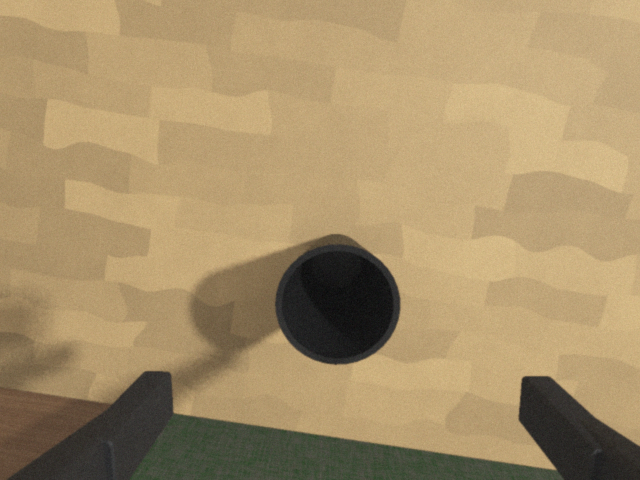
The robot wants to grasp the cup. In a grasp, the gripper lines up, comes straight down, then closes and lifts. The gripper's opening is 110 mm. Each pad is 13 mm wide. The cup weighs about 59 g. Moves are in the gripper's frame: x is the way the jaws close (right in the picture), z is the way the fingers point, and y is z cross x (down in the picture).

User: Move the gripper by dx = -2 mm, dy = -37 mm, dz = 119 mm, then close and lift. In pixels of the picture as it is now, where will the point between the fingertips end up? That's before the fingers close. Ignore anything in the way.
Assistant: [335, 231]

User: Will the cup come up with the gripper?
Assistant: No

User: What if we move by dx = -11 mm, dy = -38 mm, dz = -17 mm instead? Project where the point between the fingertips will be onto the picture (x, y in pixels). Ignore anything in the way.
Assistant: [306, 297]
